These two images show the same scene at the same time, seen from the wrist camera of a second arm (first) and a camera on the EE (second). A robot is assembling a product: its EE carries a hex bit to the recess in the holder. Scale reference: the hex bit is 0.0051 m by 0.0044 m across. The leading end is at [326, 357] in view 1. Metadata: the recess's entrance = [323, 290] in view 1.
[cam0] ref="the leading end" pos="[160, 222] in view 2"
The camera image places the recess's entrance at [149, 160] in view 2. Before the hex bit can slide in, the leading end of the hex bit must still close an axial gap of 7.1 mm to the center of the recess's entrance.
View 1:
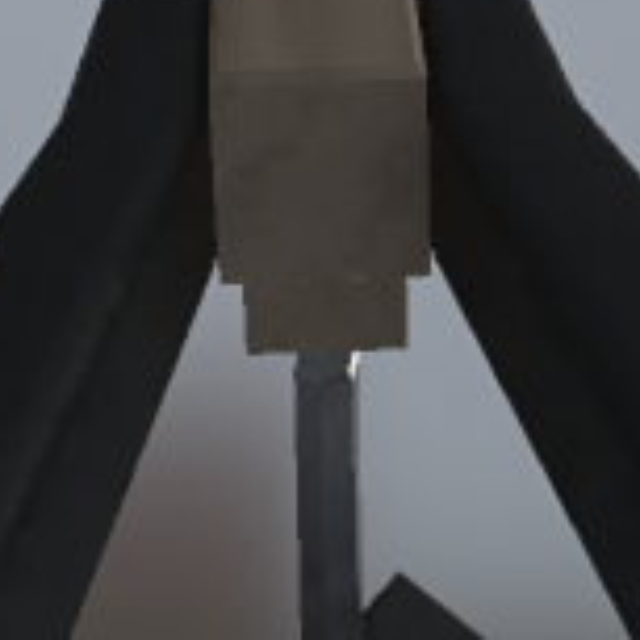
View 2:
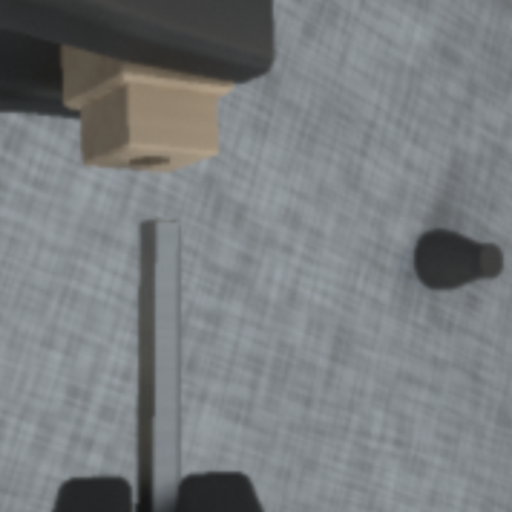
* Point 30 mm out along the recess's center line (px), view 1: [335, 611]
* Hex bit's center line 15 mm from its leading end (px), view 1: [329, 525]
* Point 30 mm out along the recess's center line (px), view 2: [159, 429]
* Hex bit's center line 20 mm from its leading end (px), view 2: [159, 401]
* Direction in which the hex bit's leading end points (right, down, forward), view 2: [0.01, -0.96, 0.28]
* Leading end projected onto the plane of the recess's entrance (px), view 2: [158, 161]
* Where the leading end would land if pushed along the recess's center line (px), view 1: [323, 278]
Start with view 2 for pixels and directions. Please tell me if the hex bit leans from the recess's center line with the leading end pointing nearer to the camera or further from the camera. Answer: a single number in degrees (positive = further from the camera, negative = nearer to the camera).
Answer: 1
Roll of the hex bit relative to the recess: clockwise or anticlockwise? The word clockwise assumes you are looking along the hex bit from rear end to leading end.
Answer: Anticlockwise
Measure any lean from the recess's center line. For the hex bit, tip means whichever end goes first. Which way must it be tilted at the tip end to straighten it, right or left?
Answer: left
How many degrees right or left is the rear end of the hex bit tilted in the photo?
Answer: 3° left.
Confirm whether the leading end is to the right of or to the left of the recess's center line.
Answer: Right
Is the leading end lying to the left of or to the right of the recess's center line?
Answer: Right
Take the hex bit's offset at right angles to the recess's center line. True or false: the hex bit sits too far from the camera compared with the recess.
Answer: True
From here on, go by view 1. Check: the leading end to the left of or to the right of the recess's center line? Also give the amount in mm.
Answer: 0.0 mm
